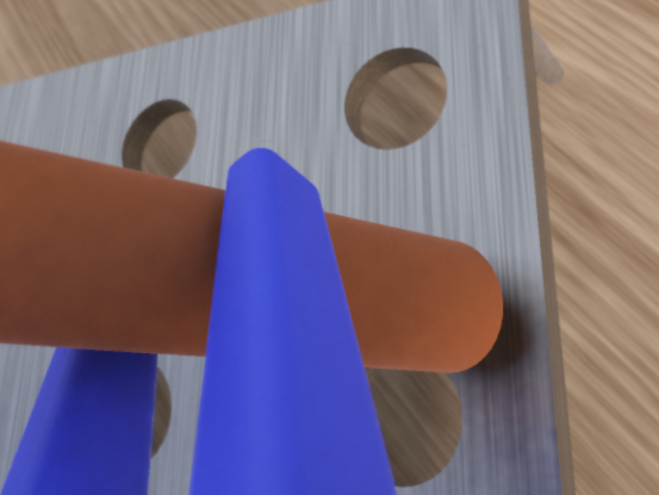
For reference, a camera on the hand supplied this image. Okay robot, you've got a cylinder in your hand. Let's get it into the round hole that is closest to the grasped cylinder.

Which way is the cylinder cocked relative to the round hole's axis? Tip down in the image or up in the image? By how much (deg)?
up, 11°
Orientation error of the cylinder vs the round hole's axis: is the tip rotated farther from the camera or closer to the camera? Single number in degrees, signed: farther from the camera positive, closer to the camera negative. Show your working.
Tip at [445, 304]
50 mm back along its center line: [201, 269]
If it were straight, that would be at [284, 211]
The difference has a component of 64.3 px farther from the camera
At about 6.79 px/mm, that's 64.3 / 6.79 = 9.5 mm
Its back end leans asin(9.5 / 50) = 11° that way, so its tip points closer to the camera
Answer: -11
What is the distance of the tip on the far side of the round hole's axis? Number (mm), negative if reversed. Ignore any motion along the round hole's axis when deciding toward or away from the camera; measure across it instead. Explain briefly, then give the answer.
Tip at [445, 304], round hole at [399, 415]
Gap along the axis ≈ 10.2 mm
Pushed straight in, it lands at [469, 318]
Its miss has a component of 34.2 px closer to the camera
Scale that way ≈ 5.91 px/mm
Offset = 34.2 / 5.91 = 5.8 mm
Answer: -5.8
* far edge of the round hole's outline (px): [345, 389]
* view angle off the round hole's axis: 24°
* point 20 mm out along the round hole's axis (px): [343, 398]
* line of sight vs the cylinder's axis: 35°
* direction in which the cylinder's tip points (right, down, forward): [0.75, 0.25, 0.61]
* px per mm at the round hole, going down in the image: 6.3
